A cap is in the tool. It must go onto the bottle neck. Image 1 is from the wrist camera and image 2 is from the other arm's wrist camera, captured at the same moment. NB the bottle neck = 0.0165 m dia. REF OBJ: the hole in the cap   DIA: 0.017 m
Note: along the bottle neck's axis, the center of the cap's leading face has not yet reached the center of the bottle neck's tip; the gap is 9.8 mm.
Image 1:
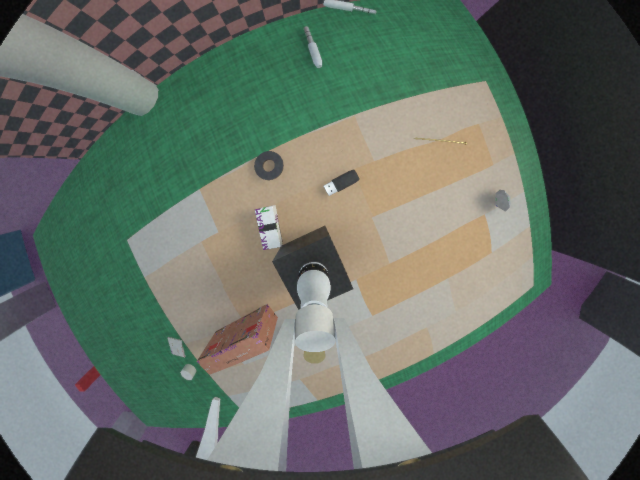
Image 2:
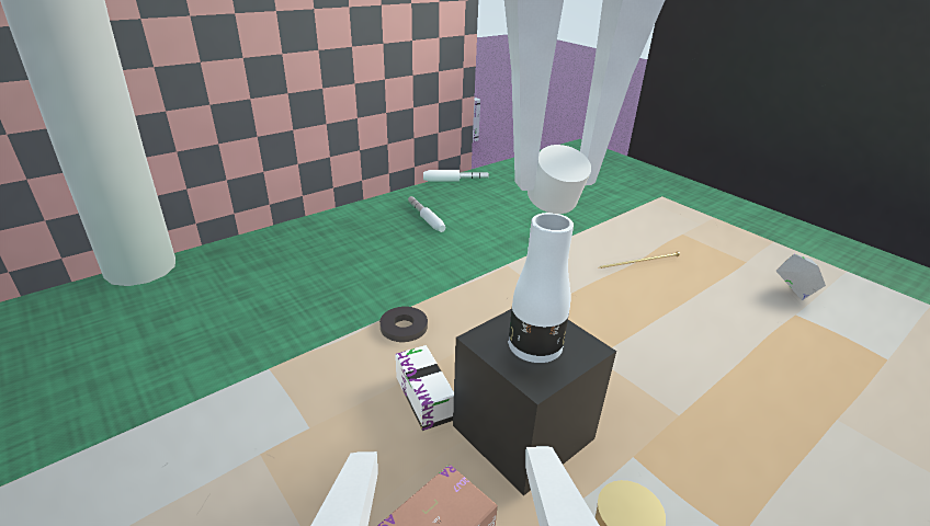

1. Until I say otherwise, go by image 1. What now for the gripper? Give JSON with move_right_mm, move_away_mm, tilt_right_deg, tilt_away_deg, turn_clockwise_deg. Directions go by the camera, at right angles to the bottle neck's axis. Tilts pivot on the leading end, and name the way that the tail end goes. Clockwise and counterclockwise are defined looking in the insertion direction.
{"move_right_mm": 0.0, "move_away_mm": 3.5, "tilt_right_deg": -1, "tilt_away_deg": -21, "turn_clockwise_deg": 0}
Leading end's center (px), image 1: [314, 316]
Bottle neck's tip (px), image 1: [314, 313]
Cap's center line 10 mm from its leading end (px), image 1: [314, 331]
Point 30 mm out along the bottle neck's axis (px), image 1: [314, 343]
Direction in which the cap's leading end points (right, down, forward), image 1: [-0.05, -0.53, 0.85]
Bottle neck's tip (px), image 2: [552, 221]
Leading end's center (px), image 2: [552, 195]
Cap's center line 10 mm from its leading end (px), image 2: [559, 176]
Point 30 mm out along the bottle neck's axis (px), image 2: [562, 148]
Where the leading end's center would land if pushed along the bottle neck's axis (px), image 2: [549, 217]
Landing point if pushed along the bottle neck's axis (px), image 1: [314, 307]

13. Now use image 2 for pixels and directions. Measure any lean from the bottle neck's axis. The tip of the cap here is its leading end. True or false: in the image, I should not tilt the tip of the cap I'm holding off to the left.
True

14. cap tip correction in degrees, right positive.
10
